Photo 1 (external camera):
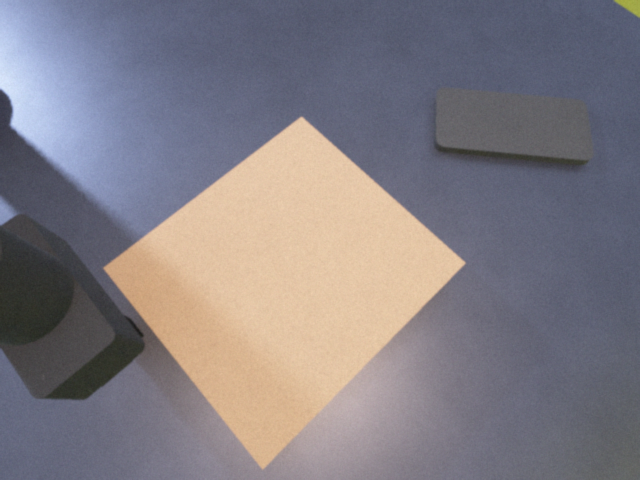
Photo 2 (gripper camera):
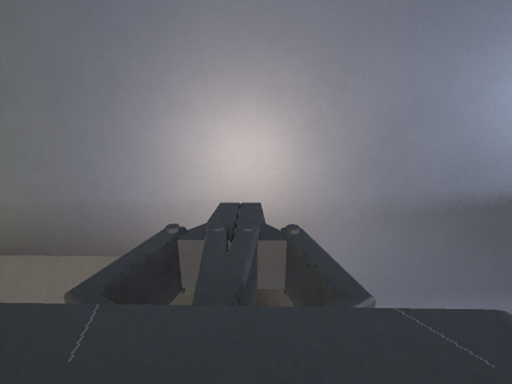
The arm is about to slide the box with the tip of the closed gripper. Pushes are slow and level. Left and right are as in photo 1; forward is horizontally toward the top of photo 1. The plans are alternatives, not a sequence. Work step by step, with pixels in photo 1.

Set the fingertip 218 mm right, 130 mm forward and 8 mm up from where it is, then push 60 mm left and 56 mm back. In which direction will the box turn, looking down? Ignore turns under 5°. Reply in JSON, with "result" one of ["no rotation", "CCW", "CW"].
Center of mass: (287, 273)
Path: (394, 186) to (327, 245)
Looking along the push, its line passes 2 mm left of the center of mass.
That leaves almost no lever to turn it.
Answer: {"result": "no rotation"}

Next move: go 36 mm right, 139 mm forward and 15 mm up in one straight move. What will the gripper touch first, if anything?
Path of the gripper's tip: (127, 335) to (187, 172)
Height above the table: 6 mm to 21 mm
After 12 mm, a finger hits the box at (131, 303).
Answer: The box

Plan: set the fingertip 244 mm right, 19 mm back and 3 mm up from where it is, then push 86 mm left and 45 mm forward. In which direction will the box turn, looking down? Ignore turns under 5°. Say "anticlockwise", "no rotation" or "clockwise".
Center of mass: (287, 273)
Path: (438, 359) to (327, 301)
Looking along the push, its line passes 3 mm left of the center of mass.
That leaves almost no lever to turn it.
Answer: no rotation

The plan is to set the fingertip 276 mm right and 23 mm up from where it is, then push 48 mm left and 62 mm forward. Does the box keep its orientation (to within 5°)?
Center of mass: (287, 273)
Path: (486, 330) to (414, 251)
Looking along the push, its line passes 91 mm right of the center of mass.
Pushing on the right turns it counterclockwise.
Answer: No.

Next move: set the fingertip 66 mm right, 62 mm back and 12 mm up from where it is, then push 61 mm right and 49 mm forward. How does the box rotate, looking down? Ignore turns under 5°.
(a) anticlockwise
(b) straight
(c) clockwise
Center of mass: (287, 273)
Path: (198, 420) to (285, 349)
Looking along the push, its line passes 46 mm right of the center of mass.
Pushing on the right turns it counterclockwise.
Answer: a
